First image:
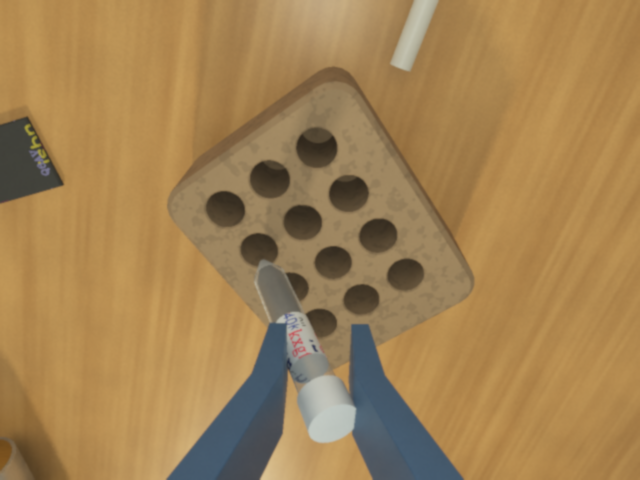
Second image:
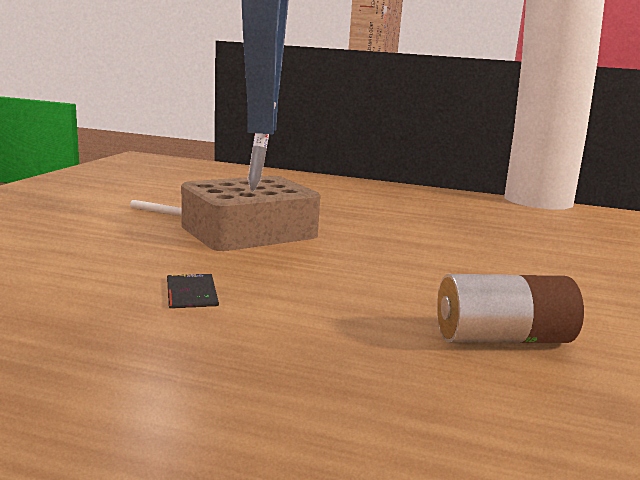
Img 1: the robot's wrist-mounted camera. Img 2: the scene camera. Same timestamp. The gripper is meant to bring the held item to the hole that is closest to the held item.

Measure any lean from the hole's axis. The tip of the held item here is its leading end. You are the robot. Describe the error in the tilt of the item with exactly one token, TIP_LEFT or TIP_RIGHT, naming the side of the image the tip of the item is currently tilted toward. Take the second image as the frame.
TIP_LEFT
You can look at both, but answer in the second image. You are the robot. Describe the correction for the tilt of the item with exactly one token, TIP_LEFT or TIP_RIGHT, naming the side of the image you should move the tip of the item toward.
TIP_RIGHT
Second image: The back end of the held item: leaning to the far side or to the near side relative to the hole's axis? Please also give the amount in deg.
Far side, 19°
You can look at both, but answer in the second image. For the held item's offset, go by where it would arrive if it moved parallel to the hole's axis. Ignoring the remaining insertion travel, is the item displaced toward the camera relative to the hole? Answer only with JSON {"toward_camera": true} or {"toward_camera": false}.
{"toward_camera": false}
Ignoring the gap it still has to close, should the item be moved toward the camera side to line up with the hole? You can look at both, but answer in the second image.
Yes
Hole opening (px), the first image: [259, 250]
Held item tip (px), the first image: [263, 262]
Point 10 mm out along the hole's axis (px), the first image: [255, 266]
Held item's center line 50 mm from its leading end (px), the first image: [314, 379]
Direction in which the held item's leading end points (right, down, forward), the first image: [-0.33, -0.50, 0.80]
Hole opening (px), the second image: [247, 194]
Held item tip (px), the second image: [252, 191]
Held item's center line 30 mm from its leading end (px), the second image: [259, 148]
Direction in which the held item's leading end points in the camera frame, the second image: [-0.17, 0.99, -0.03]
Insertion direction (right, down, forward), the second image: [-0.06, 0.95, 0.31]
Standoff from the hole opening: 2 mm
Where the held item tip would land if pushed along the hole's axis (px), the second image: [252, 194]
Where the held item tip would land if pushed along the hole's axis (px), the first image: [263, 259]
